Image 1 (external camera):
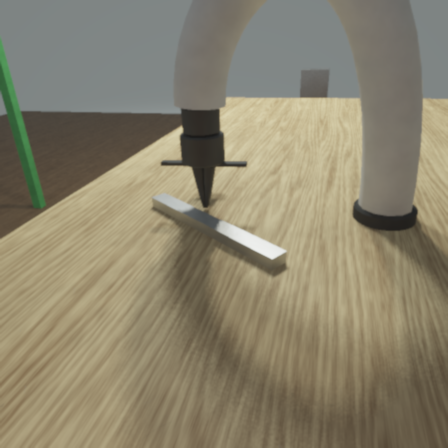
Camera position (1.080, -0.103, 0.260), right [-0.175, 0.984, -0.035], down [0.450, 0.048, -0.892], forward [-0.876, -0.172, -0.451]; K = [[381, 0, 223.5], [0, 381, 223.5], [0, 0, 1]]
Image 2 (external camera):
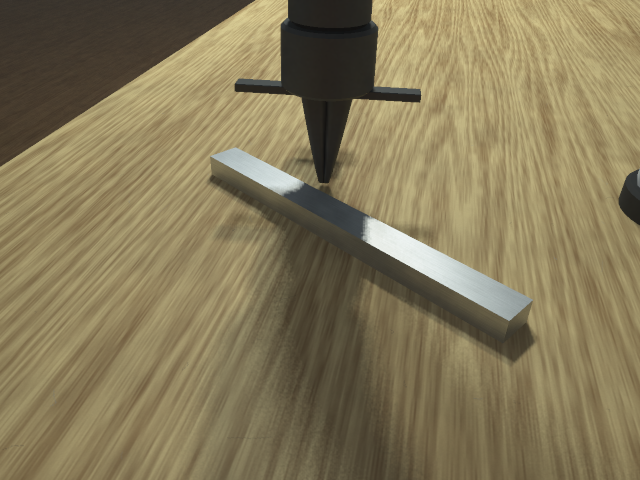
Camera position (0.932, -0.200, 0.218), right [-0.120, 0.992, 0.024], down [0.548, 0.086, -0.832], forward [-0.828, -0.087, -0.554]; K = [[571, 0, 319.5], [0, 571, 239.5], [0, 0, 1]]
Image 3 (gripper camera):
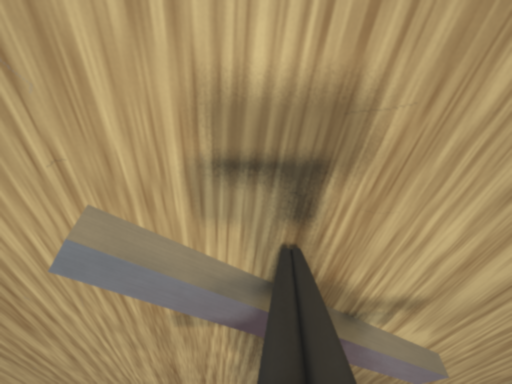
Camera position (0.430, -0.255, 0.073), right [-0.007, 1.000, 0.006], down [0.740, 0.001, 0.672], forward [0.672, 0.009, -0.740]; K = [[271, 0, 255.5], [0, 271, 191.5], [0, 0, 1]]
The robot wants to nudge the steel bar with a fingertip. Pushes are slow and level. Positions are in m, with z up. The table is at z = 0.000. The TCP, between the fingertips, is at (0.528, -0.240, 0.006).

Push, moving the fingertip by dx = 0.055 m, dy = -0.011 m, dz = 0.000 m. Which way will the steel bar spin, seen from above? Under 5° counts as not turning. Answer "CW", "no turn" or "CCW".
CCW
